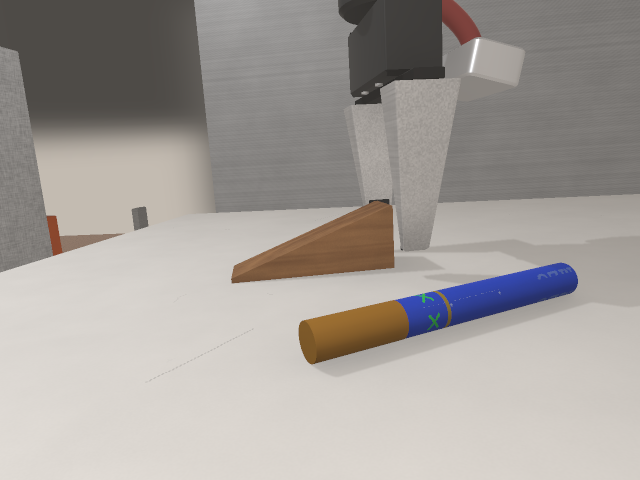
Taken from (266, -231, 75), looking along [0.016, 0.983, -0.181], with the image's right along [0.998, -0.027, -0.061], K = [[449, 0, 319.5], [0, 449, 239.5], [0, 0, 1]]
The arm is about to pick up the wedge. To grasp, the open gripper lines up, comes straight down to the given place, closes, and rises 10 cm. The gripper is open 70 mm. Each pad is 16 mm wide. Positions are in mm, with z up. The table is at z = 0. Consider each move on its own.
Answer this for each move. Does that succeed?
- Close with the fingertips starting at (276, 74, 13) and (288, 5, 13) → No.
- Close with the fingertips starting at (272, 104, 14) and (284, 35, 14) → Yes.
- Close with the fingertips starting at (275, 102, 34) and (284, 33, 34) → No.
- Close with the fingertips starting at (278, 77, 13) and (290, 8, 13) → No.
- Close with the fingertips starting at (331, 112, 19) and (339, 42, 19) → No.
